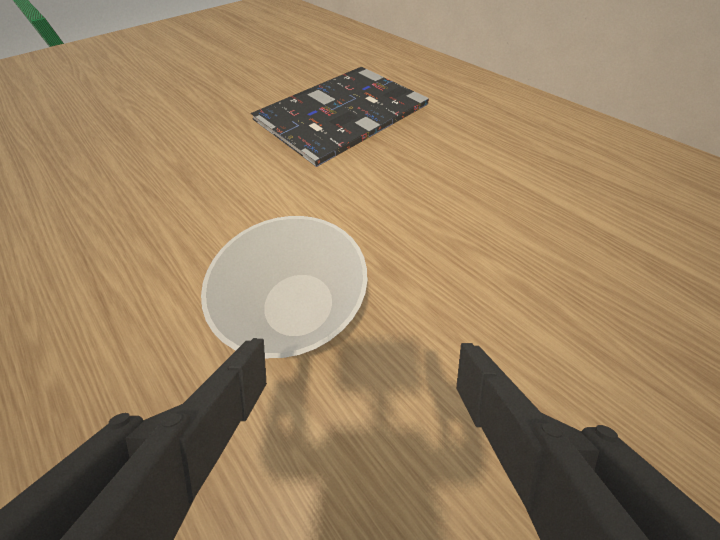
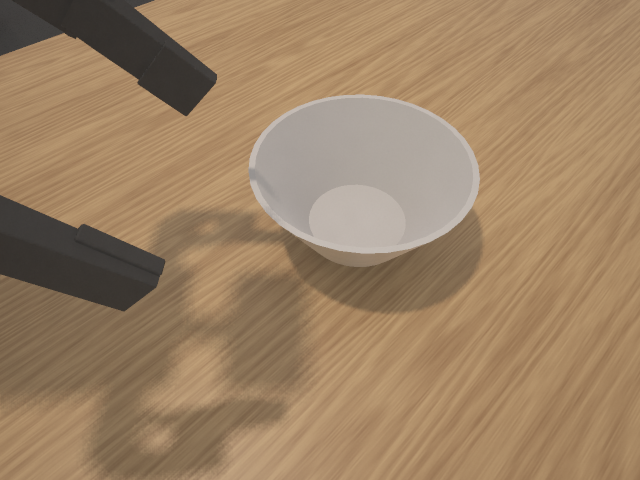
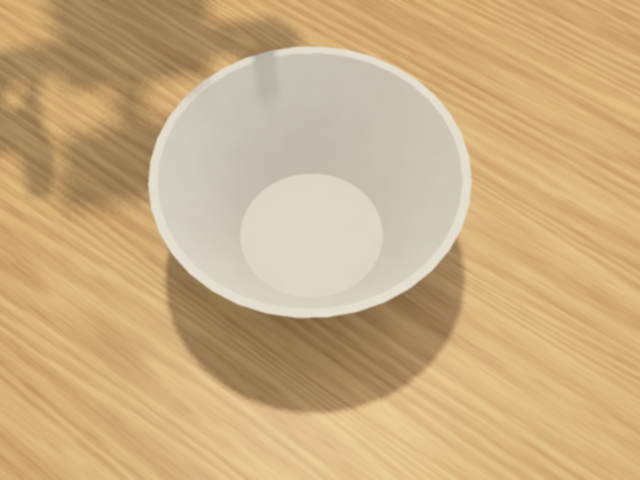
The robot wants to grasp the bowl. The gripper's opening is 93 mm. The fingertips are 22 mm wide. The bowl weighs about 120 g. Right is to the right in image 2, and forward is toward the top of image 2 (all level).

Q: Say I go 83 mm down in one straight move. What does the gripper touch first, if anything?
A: Nothing
